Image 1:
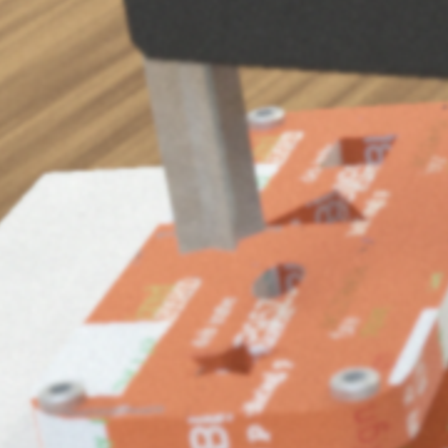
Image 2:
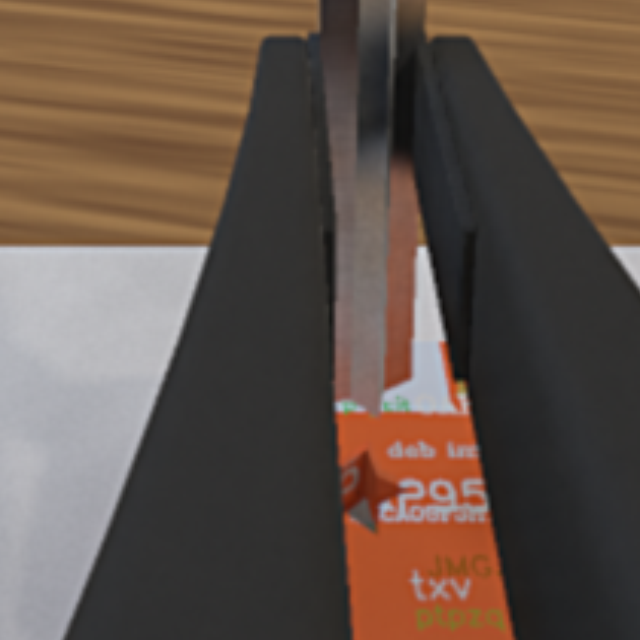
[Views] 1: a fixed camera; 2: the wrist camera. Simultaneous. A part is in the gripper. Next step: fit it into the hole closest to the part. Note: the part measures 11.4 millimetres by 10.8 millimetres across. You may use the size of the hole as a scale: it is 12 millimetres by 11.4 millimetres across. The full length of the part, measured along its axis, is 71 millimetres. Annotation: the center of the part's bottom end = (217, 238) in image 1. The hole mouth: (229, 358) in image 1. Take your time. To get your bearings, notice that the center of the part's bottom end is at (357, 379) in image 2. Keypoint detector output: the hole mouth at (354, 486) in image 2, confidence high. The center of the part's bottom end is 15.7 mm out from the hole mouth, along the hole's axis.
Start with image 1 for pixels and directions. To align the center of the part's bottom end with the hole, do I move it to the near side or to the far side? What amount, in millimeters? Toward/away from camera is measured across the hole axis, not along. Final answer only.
0.4 mm to the far side

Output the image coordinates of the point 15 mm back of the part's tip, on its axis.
(196, 120)

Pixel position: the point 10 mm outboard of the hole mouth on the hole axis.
(216, 283)

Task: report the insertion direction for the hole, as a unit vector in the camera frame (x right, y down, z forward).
[0.11, 0.88, 0.46]

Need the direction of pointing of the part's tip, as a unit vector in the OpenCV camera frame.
[0.11, 0.88, 0.46]

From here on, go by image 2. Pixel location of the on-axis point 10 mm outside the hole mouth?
(355, 414)

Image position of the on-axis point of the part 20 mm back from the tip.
(361, 222)

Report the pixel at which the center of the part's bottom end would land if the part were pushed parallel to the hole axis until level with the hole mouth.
(355, 495)

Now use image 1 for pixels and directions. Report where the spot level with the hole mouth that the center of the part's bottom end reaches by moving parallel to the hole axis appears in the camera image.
(239, 357)
